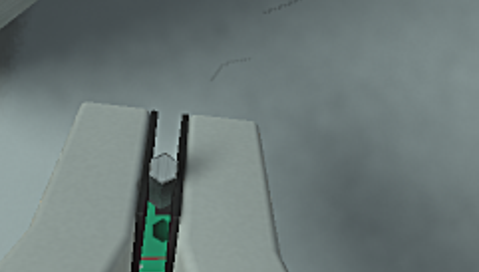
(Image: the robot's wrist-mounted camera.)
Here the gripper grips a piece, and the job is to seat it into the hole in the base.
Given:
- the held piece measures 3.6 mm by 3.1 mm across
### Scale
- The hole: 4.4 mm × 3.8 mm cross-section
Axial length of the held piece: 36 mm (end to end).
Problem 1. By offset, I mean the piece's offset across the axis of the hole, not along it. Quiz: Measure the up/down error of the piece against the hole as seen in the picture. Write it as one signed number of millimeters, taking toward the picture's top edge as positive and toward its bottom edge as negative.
+2.9 mm
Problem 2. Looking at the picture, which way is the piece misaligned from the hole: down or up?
Up
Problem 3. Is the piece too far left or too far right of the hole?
left
